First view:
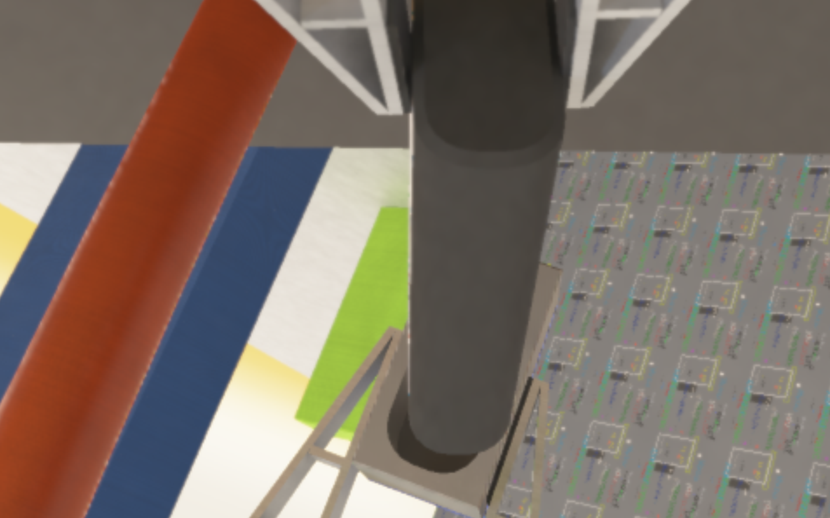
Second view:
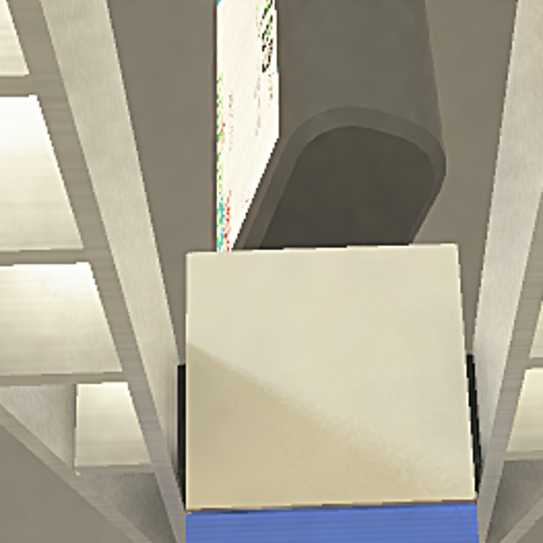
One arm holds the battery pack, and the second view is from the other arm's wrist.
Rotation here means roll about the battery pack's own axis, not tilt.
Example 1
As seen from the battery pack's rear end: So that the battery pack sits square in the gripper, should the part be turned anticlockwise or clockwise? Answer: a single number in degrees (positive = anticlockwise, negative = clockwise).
-1
